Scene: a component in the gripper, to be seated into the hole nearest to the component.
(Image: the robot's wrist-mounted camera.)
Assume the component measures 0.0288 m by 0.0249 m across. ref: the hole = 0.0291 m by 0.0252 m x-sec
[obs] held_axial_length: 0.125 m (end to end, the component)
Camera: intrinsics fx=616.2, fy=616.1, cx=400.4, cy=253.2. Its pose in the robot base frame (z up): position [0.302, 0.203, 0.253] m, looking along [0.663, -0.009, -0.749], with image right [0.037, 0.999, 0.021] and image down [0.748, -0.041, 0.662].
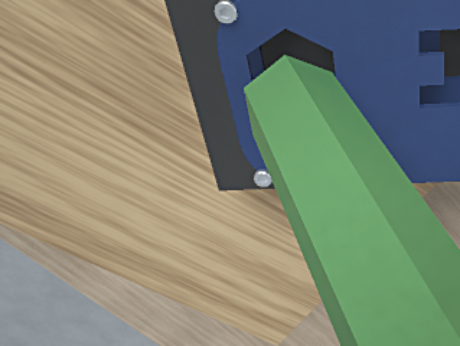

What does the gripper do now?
Tilt the component's tail end 18.8 deg left and 7.6 deg away from the camera, pivoting on its leading end. Shift the component 0.001 m left and 0.002 m toward the camera. Then push it straight in.
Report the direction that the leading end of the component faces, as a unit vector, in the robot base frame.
[0.00, -0.35, -0.94]
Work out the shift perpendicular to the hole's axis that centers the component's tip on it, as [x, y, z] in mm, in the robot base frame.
[-2.2, -0.7, 0.0]
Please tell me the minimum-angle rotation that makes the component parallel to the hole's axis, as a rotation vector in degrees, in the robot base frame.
[20, 0, 0]
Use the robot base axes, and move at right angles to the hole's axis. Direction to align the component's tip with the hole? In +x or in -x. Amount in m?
0.002 m -x
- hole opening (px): [293, 76]
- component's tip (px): [292, 103]
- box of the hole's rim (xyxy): [247, 31, 337, 117]
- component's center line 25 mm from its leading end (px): [315, 145]
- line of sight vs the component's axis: 28.3 deg
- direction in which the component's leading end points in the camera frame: [-0.36, -0.60, 0.71]
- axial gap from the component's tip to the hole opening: 0.013 m
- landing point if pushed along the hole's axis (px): [296, 83]
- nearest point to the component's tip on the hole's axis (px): [288, 96]
